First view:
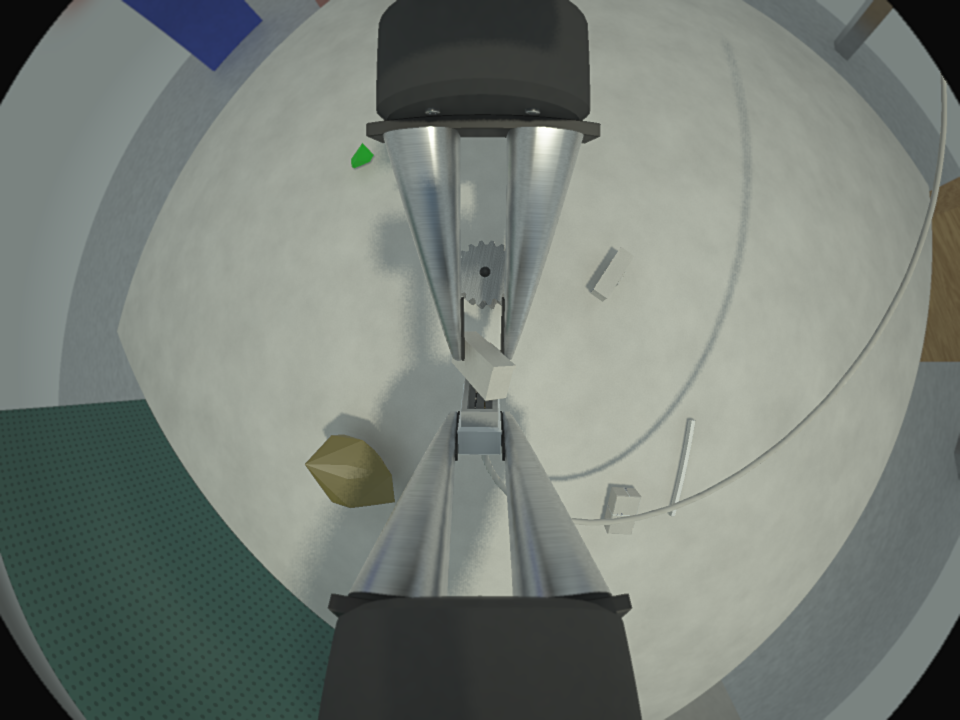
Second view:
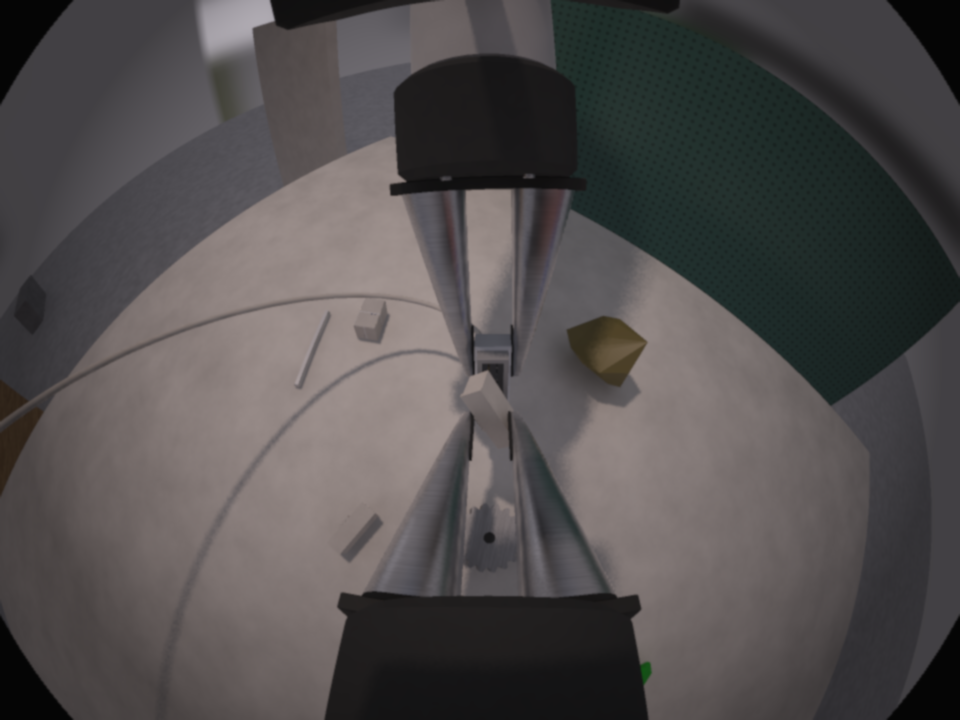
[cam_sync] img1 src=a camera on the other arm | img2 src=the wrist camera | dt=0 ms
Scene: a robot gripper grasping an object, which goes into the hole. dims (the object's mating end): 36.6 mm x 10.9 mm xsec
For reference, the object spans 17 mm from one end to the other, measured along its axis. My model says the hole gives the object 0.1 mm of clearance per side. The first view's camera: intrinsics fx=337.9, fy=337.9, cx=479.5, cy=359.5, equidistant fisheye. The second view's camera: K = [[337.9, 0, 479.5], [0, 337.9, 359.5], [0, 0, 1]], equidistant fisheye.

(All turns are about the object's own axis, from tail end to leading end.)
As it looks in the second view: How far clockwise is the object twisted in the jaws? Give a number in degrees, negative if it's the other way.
-29.3

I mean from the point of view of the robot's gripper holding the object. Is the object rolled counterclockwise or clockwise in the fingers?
Counterclockwise

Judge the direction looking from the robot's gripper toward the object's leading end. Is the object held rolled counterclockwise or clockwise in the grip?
Counterclockwise
